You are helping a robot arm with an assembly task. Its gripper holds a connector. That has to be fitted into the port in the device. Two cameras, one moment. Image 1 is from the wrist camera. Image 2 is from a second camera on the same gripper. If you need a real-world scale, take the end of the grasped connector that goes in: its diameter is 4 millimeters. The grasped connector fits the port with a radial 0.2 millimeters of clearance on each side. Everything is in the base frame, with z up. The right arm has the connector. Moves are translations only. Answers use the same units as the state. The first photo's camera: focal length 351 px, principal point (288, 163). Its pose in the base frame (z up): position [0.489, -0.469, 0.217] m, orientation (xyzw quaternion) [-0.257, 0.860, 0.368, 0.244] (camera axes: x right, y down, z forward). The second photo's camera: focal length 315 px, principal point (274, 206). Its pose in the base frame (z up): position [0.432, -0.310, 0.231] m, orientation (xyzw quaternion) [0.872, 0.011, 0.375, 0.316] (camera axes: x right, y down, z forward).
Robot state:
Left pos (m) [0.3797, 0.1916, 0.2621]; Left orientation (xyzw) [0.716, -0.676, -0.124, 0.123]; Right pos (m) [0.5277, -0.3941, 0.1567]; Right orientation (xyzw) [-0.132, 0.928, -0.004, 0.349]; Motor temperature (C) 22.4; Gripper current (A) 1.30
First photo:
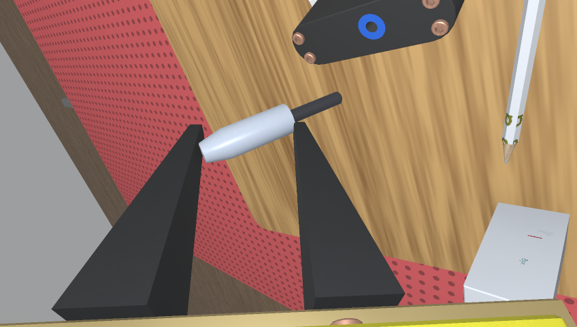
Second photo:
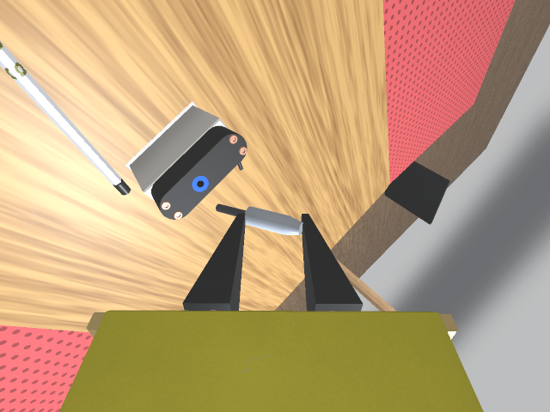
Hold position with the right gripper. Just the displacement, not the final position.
[0.0000, 0.0000, 0.0000]

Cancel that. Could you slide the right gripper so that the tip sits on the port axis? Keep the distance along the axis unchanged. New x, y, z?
[0.5305, -0.3941, 0.1574]
